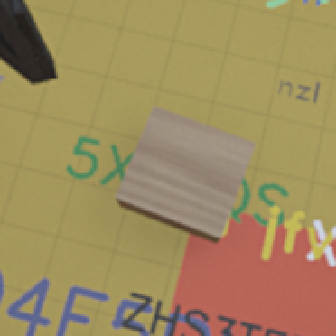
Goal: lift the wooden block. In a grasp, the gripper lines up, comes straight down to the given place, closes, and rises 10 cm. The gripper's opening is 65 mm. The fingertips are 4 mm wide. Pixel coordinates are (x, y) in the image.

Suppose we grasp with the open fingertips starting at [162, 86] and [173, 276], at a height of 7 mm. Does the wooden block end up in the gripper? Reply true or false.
true
